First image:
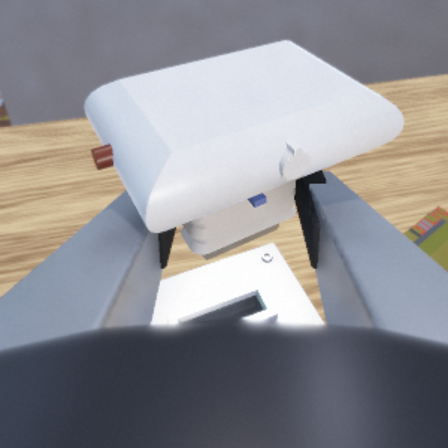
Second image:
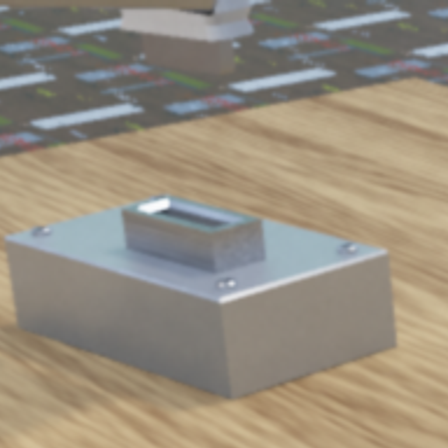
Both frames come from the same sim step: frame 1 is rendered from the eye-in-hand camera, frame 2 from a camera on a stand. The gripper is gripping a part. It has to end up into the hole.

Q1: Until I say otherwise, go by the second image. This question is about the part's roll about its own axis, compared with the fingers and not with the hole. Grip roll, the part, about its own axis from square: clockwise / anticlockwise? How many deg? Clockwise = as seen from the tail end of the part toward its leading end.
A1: Anticlockwise, 30°

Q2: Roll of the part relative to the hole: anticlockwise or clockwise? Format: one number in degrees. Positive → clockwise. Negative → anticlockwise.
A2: -6

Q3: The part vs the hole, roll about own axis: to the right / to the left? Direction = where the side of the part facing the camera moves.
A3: Right

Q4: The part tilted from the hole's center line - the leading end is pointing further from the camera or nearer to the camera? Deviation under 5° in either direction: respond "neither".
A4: neither

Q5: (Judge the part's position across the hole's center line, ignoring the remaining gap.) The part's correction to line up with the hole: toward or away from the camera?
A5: Away

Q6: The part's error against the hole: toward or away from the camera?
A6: Toward
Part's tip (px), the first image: [239, 240]
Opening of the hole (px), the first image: [222, 314]
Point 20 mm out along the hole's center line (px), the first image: [221, 269]
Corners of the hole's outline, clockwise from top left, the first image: [181, 320], [255, 292], [263, 307], [186, 337]
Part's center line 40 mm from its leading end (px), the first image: [240, 103]
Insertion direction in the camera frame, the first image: [-0.01, 0.81, 0.58]
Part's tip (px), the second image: [189, 68]
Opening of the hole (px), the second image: [190, 213]
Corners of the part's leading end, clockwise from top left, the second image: [147, 64], [160, 61], [233, 71], [220, 74]
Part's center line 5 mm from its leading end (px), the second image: [187, 41]
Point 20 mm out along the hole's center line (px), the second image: [177, 110]
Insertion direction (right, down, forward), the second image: [0.05, 0.92, 0.39]
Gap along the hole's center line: 28 mm
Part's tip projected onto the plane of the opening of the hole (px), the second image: [208, 217]
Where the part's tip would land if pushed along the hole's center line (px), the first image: [238, 306]
